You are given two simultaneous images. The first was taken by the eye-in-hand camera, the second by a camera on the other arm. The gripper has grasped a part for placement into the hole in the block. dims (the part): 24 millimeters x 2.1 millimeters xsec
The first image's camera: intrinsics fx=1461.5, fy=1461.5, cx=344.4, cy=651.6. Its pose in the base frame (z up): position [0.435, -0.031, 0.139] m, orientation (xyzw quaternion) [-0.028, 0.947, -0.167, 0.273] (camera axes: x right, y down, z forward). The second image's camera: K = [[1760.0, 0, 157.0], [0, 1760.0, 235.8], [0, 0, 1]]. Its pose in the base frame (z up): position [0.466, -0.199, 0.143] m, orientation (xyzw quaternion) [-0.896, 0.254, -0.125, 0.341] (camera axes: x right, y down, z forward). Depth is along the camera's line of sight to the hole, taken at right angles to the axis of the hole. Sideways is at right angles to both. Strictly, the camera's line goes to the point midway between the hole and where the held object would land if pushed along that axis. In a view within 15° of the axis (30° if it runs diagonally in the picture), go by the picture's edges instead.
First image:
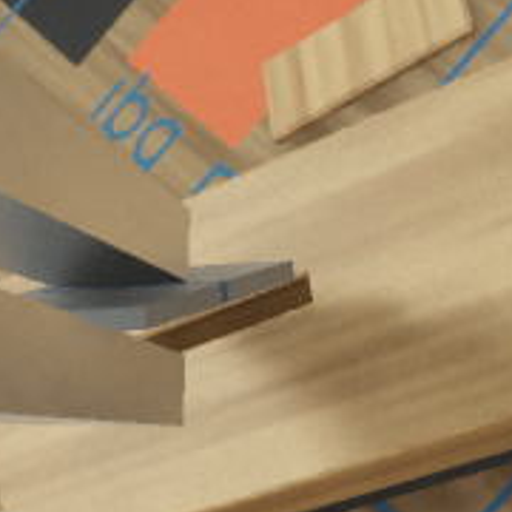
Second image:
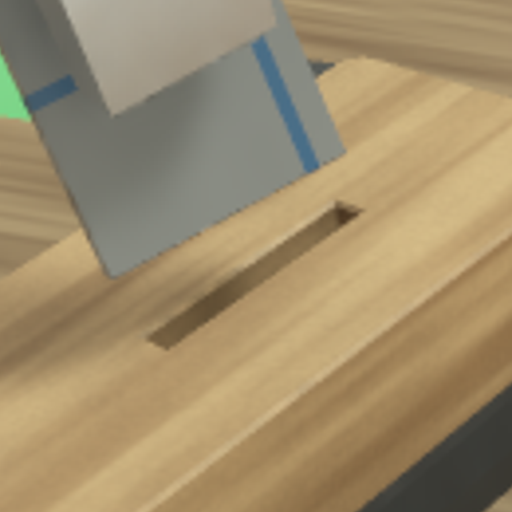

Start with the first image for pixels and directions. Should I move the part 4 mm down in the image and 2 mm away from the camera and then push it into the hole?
No. Swing the part's back end 17° up in the image and 11° away from the camera, pivoting on its leading end. Turn it 16° counterclockwise, as seen from its back end. Then make that move, and push it straight in.
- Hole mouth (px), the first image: [217, 323]
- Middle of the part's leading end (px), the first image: [195, 275]
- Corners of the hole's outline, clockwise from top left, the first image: [129, 342], [306, 274], [311, 301], [134, 368]
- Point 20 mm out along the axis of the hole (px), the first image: [113, 288]
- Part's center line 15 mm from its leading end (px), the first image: [126, 295]
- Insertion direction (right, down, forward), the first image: [0.47, -0.02, 0.88]
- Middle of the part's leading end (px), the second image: [228, 215]
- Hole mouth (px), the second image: [254, 271]
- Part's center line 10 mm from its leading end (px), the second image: [181, 111]
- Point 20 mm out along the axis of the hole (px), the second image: [215, 79]
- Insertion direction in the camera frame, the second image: [0.20, 0.83, 0.52]
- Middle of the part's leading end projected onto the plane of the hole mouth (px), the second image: [245, 299]
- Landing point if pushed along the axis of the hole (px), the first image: [239, 291]

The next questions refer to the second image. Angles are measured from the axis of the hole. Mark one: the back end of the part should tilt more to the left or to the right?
right

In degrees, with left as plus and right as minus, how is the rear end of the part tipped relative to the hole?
+12°
